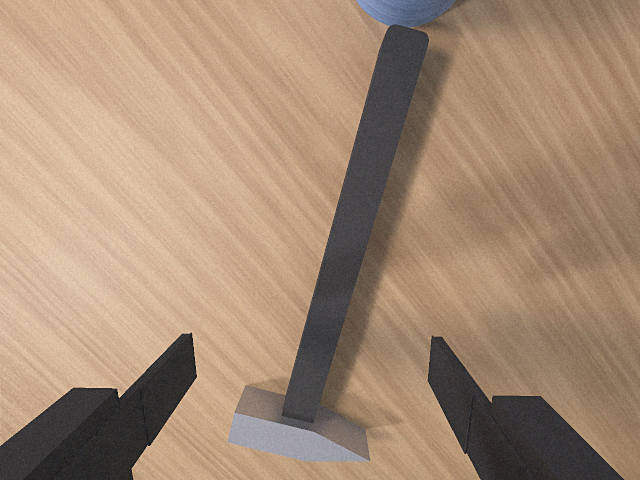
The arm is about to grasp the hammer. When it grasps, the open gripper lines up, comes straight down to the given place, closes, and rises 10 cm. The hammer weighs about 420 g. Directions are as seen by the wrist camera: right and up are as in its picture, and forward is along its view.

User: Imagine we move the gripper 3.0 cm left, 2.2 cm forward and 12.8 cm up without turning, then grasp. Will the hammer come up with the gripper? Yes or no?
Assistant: No
